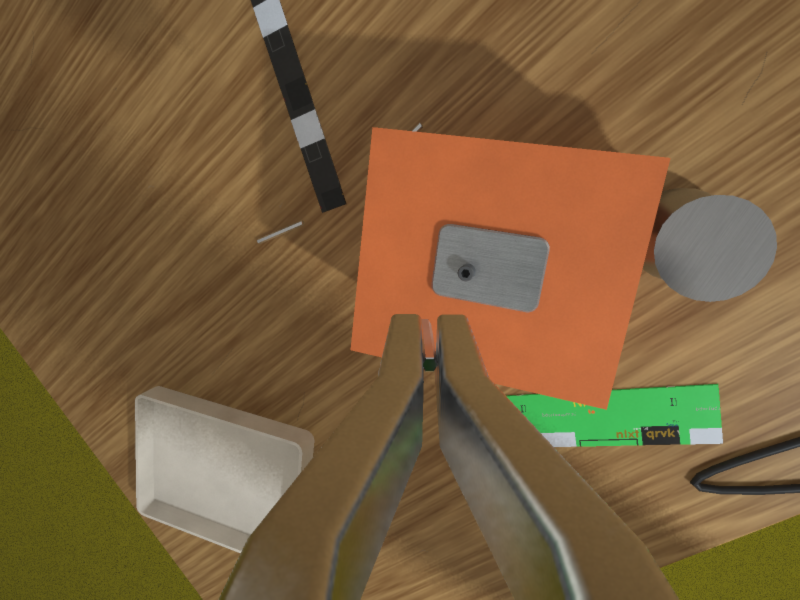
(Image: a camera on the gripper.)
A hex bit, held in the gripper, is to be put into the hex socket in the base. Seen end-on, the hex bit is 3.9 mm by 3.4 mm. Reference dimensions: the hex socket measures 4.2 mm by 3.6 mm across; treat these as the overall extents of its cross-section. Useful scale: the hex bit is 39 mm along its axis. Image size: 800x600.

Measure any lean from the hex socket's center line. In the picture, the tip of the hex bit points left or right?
left

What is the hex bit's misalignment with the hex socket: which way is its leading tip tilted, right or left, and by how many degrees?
Left, 16 degrees

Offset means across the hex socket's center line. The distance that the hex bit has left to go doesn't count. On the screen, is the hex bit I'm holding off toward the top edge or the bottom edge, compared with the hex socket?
bottom

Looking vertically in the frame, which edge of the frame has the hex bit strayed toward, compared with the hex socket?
The bottom edge

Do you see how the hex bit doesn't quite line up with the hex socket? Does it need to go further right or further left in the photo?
It needs to go further right.

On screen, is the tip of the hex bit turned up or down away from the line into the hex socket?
down

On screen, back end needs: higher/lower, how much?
Lower, 2°

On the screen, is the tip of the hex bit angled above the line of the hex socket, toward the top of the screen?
No
